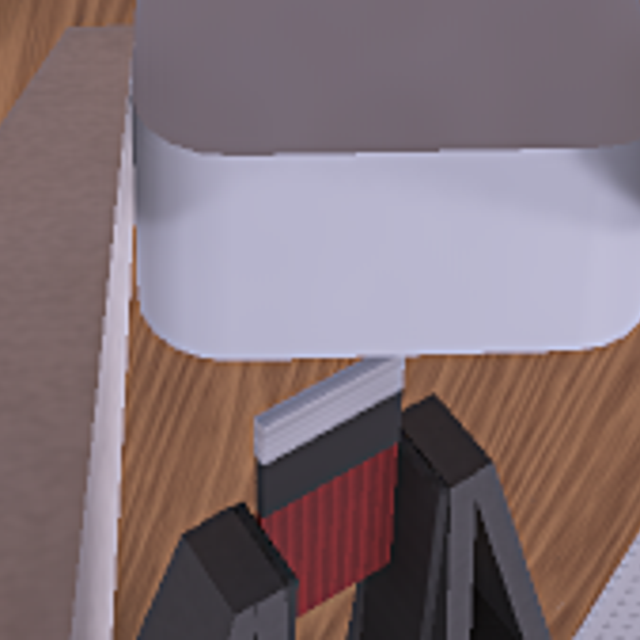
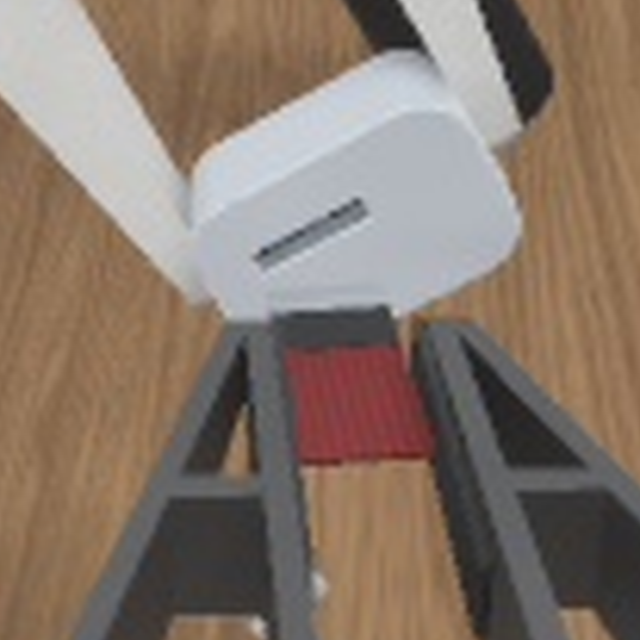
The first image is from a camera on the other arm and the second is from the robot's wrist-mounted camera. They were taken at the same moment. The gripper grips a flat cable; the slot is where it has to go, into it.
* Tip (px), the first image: (331, 383)
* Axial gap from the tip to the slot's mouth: 10.8 mm

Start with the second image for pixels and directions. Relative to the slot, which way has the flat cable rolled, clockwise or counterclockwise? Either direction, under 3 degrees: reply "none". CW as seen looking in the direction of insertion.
Clockwise

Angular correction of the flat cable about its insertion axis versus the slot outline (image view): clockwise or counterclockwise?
counterclockwise
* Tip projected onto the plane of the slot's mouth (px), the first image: (335, 262)
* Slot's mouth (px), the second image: (311, 237)
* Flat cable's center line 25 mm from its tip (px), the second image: (367, 458)
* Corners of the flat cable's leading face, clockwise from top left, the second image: (265, 290), (381, 281), (381, 290), (265, 298)

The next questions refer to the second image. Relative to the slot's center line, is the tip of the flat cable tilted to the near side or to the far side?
Near side
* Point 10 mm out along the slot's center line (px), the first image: (329, 380)
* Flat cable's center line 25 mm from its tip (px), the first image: (324, 595)
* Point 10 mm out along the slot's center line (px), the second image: (318, 284)
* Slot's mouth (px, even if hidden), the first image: (333, 267)
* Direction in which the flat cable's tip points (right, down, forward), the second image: [-0.05, -0.43, 0.90]
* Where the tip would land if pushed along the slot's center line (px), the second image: (314, 239)
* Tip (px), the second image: (323, 290)

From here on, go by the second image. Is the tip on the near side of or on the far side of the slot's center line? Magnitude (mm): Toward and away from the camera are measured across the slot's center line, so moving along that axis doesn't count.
Far side, 0.3 mm

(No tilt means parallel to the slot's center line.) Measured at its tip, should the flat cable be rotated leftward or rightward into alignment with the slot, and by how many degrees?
Rightward, 3°

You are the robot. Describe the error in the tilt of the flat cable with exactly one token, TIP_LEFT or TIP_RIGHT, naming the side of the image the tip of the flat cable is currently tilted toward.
TIP_LEFT
